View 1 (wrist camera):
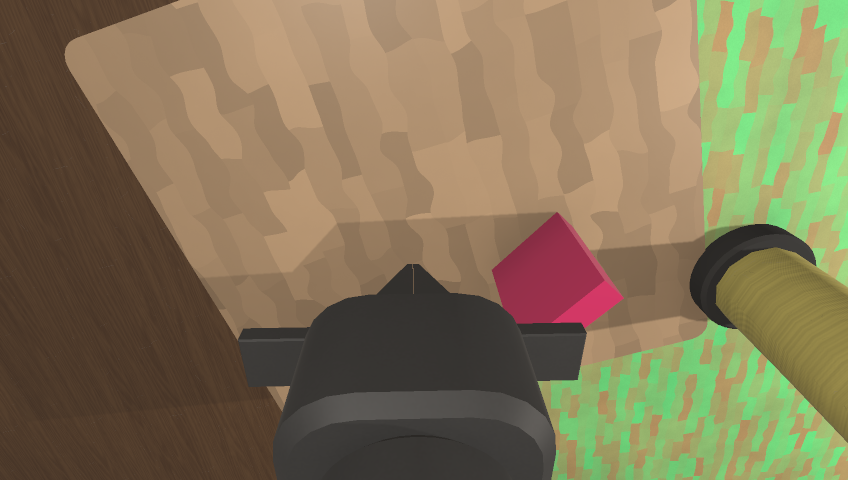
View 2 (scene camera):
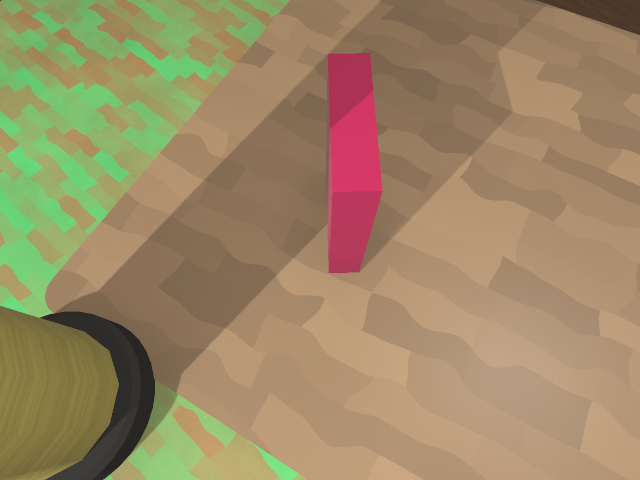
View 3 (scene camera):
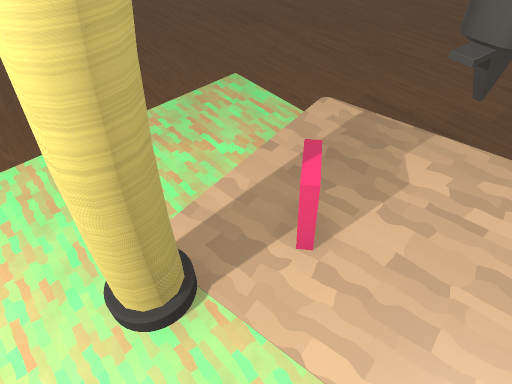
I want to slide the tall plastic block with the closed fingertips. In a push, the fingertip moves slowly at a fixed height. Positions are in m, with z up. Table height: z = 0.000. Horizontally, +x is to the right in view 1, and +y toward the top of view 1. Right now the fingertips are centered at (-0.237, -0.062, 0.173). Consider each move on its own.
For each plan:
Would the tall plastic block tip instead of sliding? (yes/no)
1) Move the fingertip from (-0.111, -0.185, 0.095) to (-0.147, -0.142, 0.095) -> yes
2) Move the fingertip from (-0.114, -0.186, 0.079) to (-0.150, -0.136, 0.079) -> yes
